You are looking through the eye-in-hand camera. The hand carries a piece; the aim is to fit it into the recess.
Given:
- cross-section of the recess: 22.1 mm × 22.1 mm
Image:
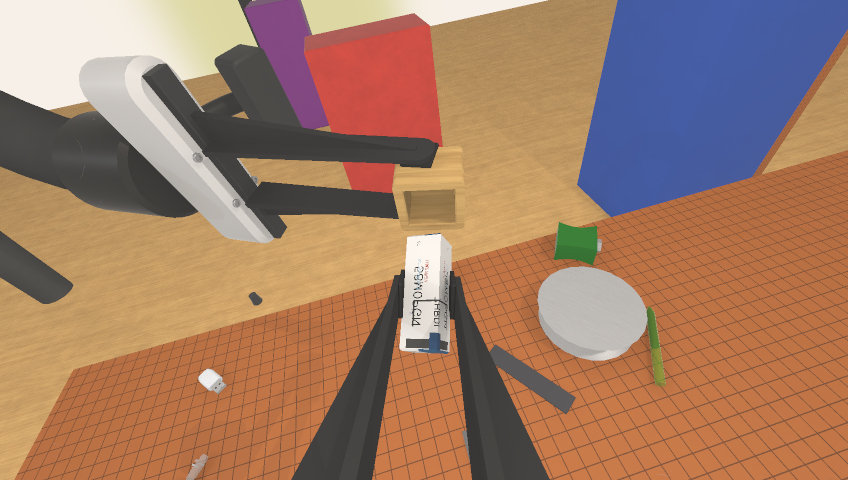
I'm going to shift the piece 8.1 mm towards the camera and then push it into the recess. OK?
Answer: Not yet. Swing the piece's back end 16° towards the camera, pivoting on its leading end. Roll it 15° clockwise, as seen from its back end. Then make that move, and guide it straight in.
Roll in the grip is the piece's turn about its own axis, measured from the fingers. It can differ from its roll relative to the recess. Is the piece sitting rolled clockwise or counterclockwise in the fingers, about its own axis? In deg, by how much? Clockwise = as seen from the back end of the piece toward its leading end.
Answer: counterclockwise, 21°
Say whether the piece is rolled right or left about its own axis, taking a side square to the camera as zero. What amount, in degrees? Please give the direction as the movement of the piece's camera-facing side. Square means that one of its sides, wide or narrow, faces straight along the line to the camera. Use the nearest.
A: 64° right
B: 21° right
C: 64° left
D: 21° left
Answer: D
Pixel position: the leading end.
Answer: (430, 240)
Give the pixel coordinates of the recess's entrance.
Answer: (430, 208)
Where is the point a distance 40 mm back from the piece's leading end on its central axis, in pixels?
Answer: (426, 331)
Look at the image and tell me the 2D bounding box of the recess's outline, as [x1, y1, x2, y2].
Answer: [402, 190, 455, 225]
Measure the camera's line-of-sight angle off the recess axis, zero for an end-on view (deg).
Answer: 48°
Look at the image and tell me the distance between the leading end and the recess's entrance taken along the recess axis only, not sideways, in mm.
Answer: 11.7 mm
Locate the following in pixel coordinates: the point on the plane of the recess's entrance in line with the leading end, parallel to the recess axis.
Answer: (430, 220)
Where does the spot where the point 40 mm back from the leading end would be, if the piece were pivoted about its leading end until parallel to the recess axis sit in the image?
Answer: (427, 324)
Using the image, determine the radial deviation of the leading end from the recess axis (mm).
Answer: 8.1 mm
